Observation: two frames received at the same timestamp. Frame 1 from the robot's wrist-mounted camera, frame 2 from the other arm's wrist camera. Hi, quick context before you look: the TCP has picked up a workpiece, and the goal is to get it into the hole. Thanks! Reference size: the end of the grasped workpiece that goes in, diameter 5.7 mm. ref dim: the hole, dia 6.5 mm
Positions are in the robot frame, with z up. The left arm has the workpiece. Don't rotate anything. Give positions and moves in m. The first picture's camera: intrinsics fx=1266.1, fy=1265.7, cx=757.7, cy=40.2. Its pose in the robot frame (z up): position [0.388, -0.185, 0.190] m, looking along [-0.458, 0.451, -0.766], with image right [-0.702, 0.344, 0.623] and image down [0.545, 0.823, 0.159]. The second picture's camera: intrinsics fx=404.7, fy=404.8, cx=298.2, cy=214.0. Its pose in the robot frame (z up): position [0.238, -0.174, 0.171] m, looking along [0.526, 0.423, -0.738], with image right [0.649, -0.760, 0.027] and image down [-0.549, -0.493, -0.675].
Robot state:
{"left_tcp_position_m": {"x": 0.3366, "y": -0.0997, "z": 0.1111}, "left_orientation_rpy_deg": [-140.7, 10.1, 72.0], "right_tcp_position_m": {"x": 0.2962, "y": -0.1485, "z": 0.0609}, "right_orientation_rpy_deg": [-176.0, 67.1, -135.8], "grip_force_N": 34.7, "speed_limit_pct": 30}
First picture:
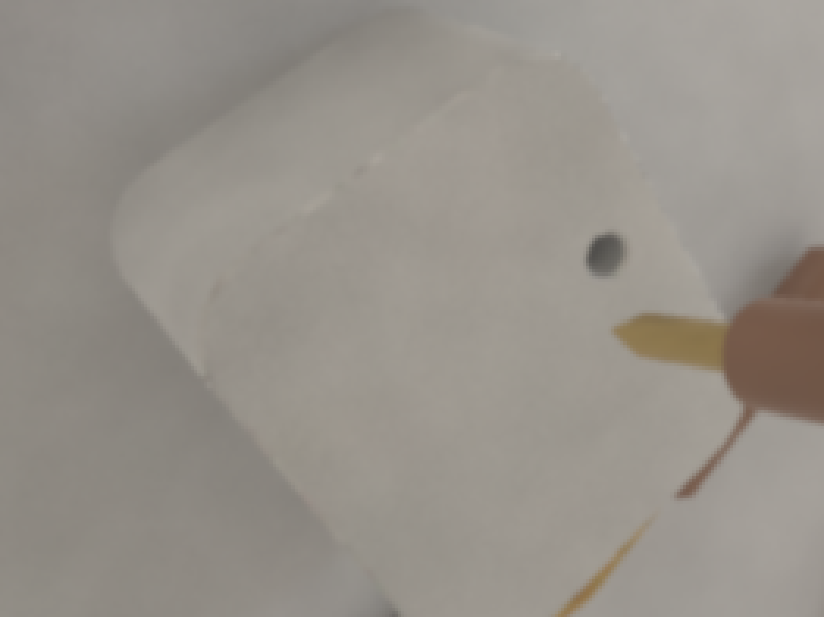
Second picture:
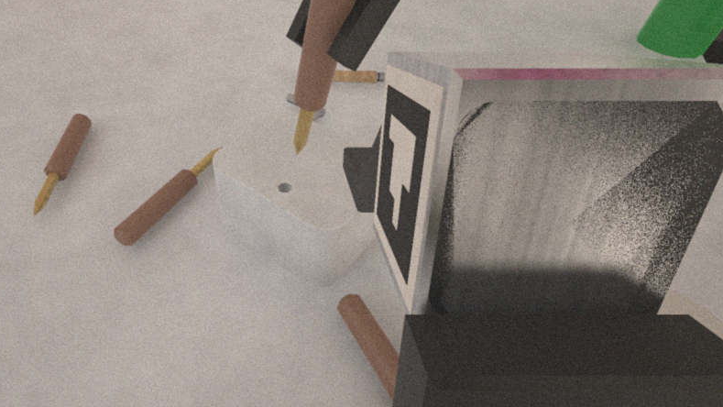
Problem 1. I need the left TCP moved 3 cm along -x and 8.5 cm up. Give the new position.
{"x": 0.3066, "y": -0.0997, "z": 0.1961}
